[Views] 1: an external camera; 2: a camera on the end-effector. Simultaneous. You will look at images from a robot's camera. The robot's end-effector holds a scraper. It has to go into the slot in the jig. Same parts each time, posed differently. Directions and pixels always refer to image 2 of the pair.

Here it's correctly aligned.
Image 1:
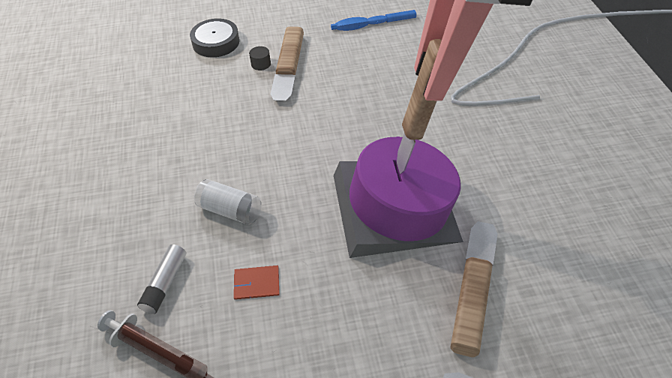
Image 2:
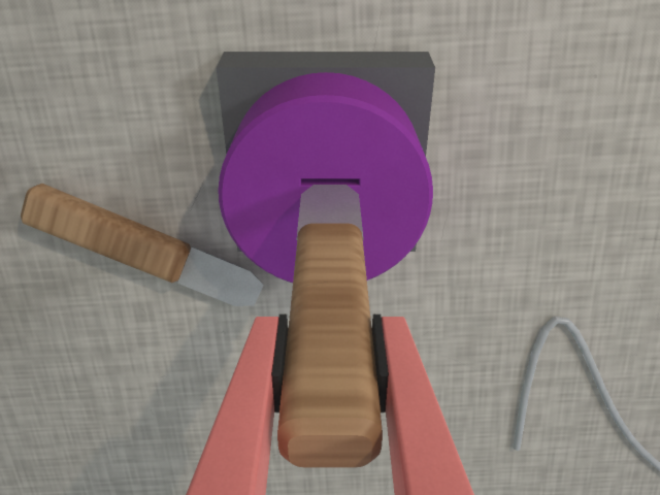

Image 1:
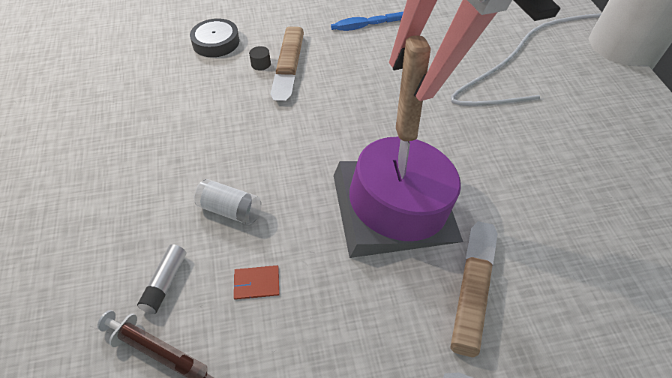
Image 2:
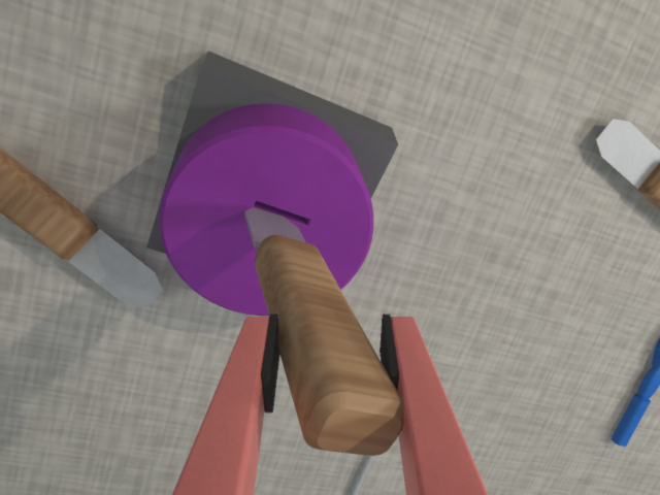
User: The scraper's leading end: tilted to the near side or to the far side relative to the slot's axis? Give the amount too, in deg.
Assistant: far side, 4°
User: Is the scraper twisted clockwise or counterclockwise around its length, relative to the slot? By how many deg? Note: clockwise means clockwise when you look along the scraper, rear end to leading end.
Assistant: clockwise, 1°
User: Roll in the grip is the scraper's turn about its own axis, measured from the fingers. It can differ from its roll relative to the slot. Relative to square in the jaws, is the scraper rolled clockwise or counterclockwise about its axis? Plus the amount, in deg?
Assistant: clockwise, 24°
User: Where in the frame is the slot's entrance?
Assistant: (281, 213)
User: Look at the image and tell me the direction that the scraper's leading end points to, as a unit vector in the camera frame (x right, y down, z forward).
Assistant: [-0.25, -0.42, 0.87]

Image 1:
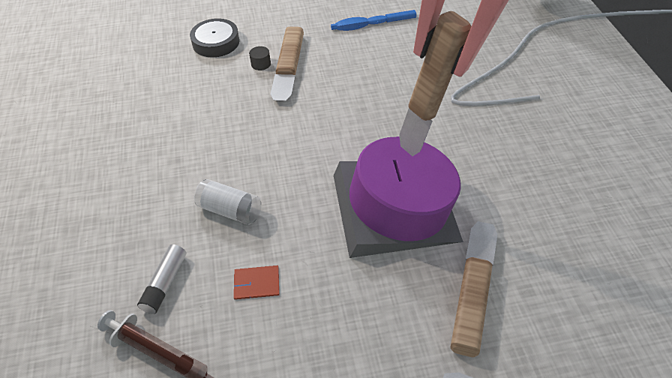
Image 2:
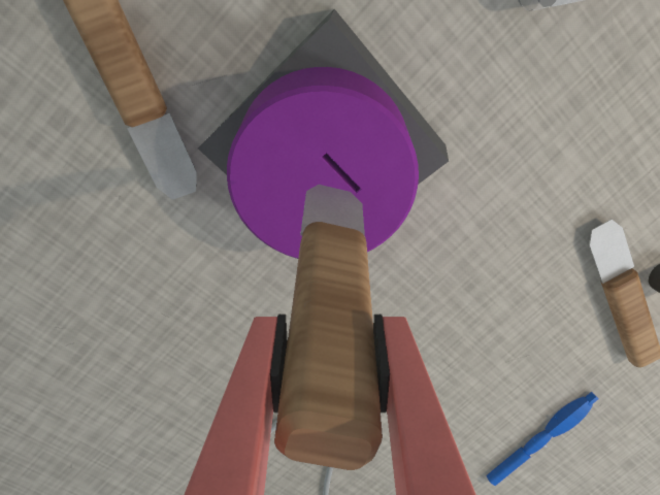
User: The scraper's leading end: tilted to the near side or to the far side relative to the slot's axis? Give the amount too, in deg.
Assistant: far side, 1°
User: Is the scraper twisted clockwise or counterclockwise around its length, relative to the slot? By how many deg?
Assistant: counterclockwise, 34°
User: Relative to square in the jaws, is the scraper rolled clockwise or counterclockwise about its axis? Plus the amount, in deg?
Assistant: clockwise, 14°
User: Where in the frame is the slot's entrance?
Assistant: (341, 173)
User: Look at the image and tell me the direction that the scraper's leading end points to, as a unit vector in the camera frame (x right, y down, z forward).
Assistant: [0.02, -0.52, 0.85]

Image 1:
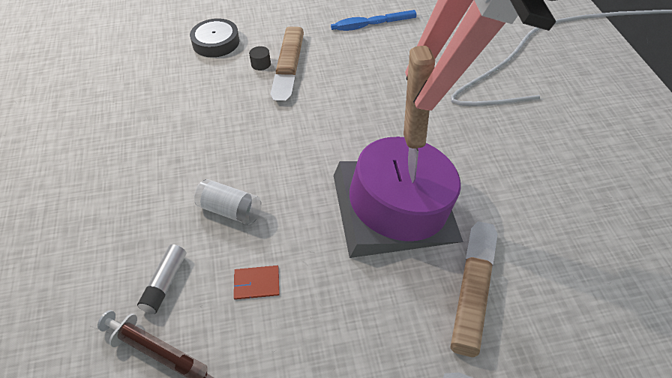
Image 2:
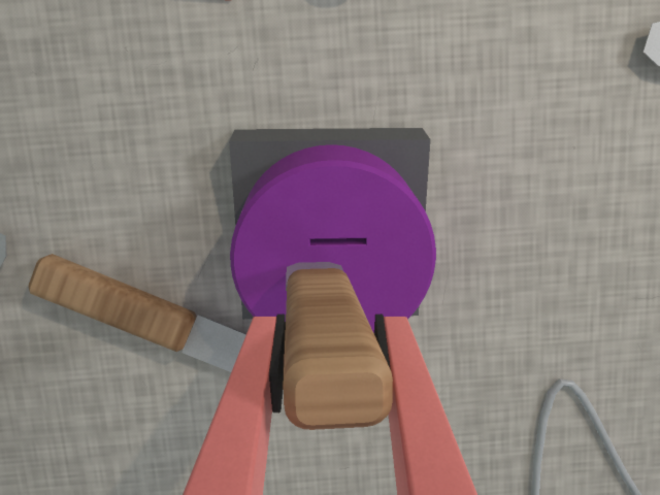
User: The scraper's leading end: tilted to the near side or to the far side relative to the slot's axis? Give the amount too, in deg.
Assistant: far side, 11°
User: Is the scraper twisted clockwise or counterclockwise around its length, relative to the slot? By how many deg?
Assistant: 0°
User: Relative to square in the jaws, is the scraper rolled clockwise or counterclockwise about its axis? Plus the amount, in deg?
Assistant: counterclockwise, 1°
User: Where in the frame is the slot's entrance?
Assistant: (338, 242)
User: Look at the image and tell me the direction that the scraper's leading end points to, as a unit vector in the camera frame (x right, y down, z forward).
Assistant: [-0.07, -0.18, 0.98]
